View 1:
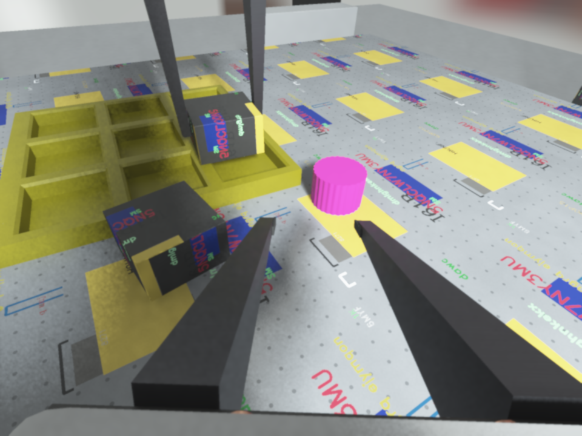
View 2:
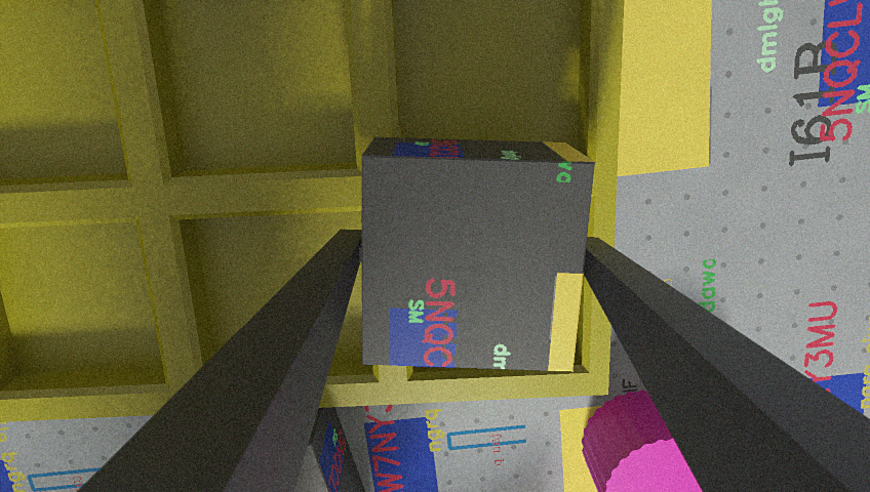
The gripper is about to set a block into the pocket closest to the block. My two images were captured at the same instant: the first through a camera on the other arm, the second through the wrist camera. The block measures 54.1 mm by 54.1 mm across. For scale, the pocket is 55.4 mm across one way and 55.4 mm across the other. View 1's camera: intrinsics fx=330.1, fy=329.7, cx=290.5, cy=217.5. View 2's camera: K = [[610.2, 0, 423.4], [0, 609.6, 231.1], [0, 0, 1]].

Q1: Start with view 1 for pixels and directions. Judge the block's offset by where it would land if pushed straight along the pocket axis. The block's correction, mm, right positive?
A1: 15.5 mm

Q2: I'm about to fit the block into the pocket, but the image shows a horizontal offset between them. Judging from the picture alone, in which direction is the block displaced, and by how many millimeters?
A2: Left, 15.5 mm.

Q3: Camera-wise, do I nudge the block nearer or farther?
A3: nearer

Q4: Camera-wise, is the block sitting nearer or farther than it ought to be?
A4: farther

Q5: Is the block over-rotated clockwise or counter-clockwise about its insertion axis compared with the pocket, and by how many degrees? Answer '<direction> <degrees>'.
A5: clockwise 4.3

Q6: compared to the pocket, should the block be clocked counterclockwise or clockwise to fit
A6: counterclockwise
